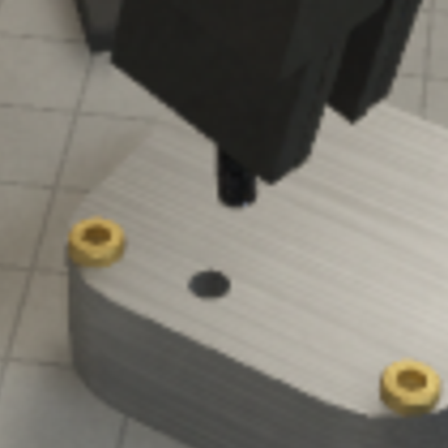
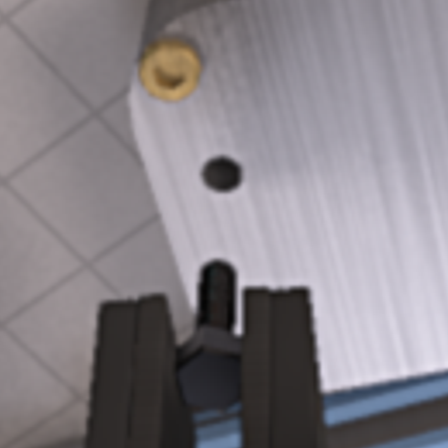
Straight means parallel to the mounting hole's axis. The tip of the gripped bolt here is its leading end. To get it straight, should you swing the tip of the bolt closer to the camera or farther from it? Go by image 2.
closer

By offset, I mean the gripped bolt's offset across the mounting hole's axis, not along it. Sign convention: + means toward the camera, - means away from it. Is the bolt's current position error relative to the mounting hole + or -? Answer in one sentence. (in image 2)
The error is -.

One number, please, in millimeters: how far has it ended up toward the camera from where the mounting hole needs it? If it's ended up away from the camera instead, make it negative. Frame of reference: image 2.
-3.3 mm
